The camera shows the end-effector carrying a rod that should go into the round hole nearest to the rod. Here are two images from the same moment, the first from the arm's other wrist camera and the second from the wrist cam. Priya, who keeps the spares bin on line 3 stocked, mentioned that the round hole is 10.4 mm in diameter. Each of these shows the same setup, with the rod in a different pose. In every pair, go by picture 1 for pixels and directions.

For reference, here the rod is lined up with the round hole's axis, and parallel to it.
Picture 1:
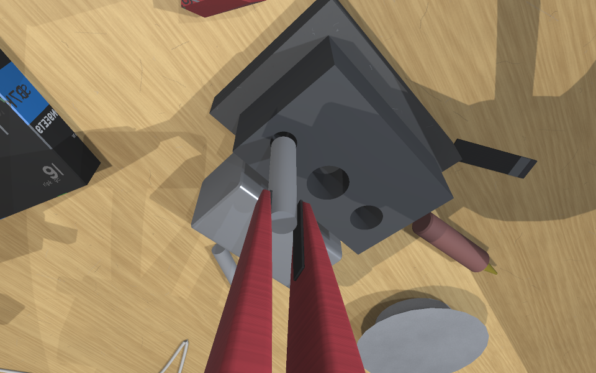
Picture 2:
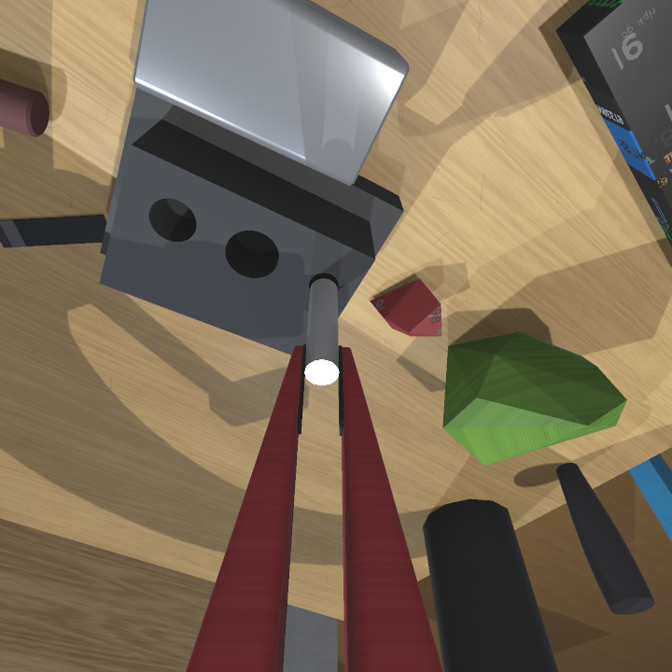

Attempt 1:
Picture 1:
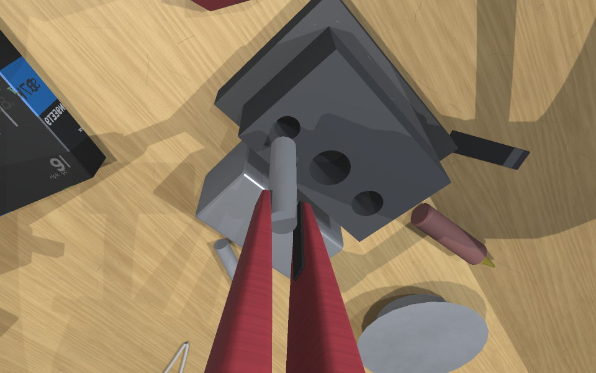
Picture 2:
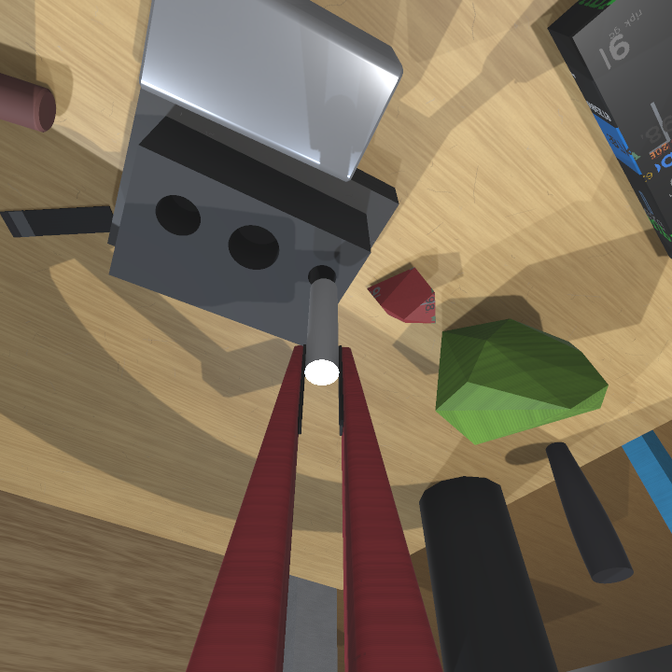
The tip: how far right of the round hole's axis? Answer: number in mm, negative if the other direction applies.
-2
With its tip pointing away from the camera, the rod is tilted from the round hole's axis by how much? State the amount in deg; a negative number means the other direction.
-3
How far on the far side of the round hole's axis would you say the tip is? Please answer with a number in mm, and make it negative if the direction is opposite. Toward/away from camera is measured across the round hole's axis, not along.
2
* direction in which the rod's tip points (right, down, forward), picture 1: [-0.01, -0.62, 0.79]
